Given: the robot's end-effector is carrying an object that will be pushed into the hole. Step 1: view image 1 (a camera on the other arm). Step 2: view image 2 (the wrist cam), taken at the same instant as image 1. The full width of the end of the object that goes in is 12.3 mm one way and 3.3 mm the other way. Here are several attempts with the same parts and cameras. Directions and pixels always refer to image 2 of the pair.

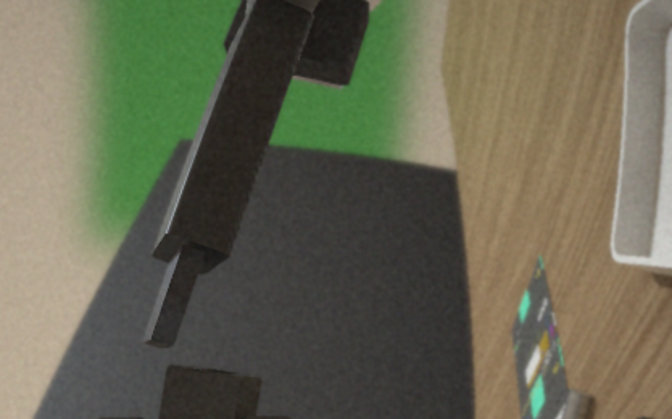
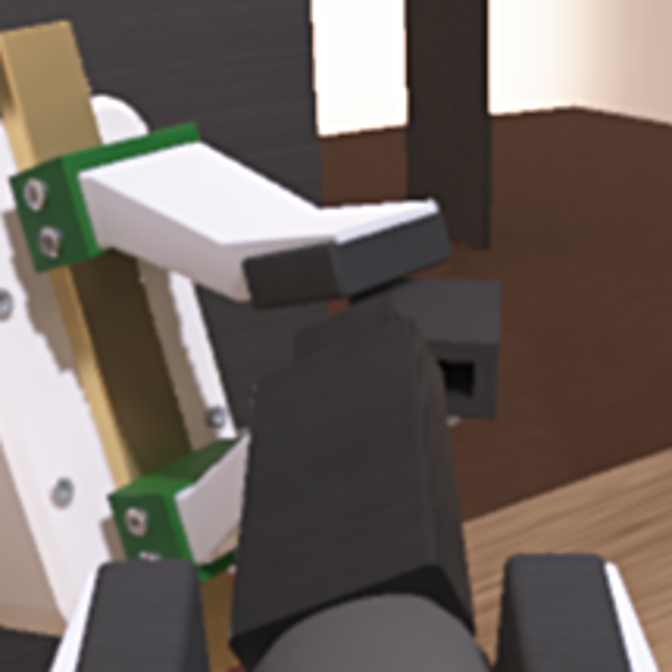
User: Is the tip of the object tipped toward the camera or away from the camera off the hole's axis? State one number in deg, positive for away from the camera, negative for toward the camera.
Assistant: -6
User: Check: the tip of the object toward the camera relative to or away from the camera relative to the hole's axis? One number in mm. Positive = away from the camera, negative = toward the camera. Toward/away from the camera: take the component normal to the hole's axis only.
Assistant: -6.0
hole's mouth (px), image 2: [417, 377]
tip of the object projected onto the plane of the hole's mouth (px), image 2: [349, 315]

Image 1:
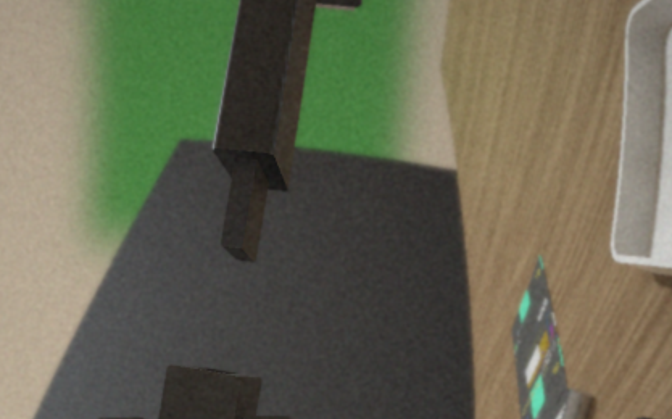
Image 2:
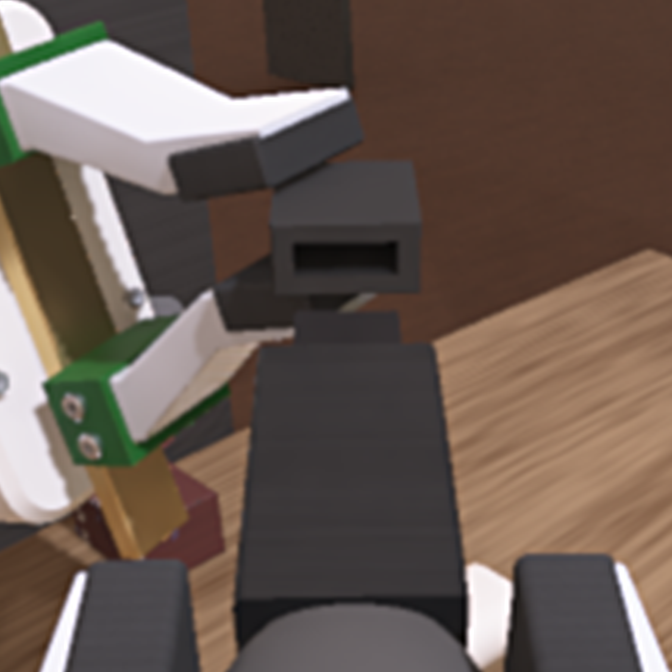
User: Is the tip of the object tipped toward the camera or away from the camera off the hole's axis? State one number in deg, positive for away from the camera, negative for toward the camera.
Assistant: 0
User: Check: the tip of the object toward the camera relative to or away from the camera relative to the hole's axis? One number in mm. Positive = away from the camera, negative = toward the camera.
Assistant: 0.0
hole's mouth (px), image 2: [345, 259]
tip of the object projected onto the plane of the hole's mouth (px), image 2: [345, 259]

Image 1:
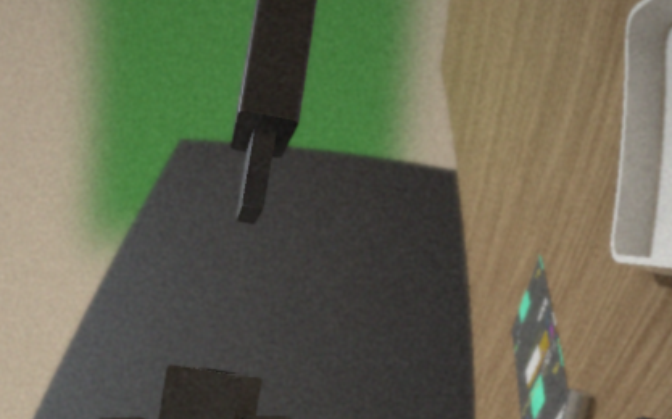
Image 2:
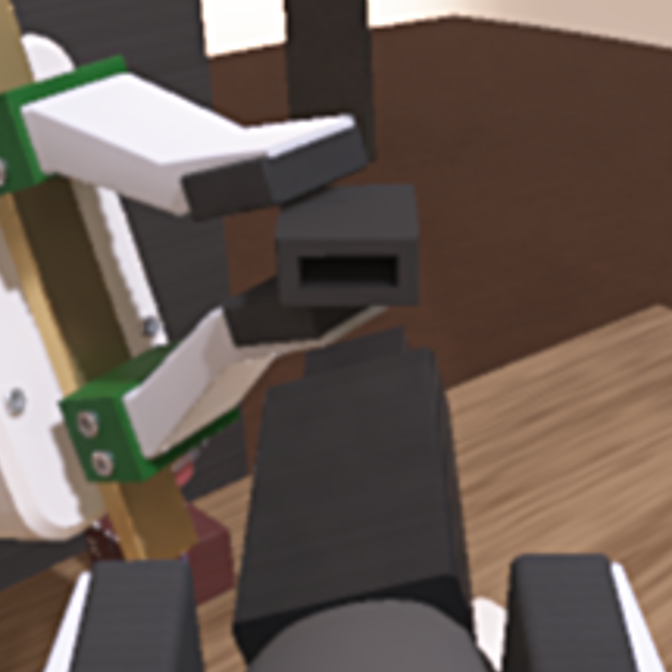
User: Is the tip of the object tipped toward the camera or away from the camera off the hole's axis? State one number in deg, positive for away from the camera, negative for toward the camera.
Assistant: 0
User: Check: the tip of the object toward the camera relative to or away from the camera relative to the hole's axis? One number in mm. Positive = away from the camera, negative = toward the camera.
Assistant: 0.1
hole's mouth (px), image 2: [347, 271]
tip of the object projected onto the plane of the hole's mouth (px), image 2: [359, 272]

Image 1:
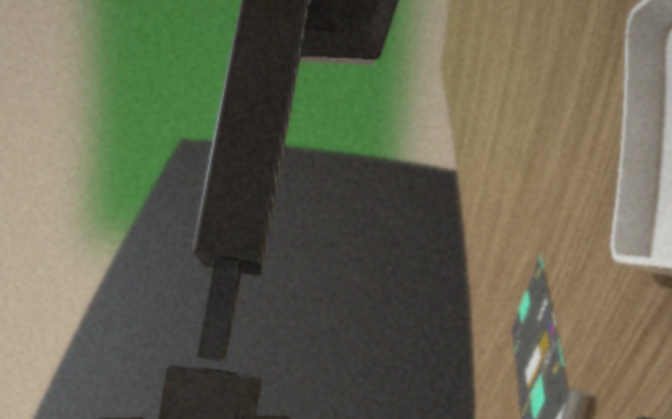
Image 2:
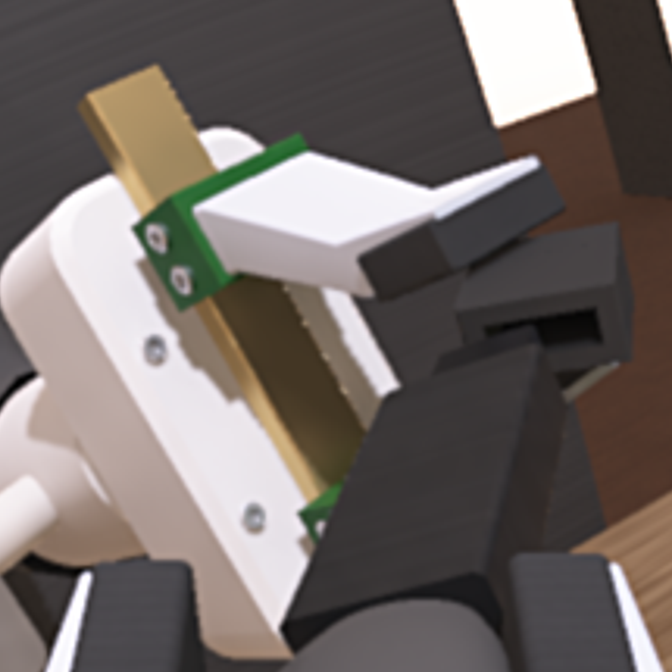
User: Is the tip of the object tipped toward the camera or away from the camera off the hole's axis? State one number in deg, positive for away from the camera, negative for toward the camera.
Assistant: -2
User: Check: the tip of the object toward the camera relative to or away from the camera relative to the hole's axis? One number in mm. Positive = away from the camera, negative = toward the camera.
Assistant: 2.7
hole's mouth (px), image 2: [543, 335]
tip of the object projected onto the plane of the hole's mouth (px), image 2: [493, 343]

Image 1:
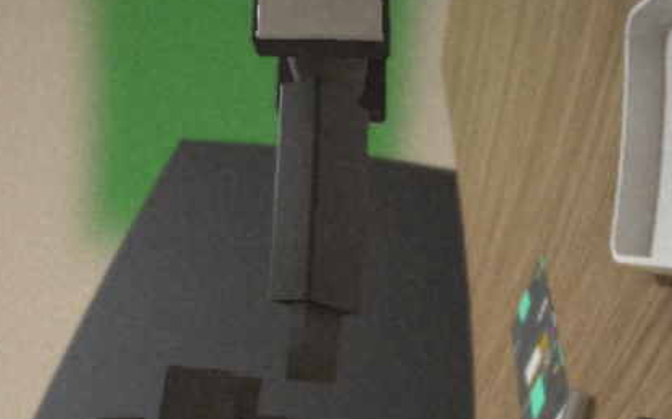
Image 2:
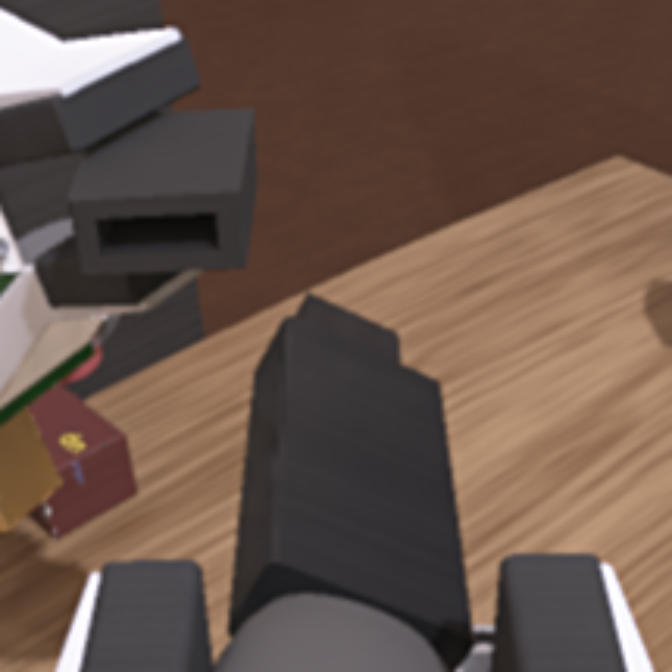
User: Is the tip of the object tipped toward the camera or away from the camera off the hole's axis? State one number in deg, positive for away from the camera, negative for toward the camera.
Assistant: 6
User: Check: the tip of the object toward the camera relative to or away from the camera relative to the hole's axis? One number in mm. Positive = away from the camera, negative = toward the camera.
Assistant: 9.2
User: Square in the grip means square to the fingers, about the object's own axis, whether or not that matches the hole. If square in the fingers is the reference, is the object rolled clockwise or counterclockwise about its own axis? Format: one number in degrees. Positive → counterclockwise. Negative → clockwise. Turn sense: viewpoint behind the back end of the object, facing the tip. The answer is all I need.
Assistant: -28
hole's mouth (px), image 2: [157, 234]
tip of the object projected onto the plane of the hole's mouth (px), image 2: [346, 320]
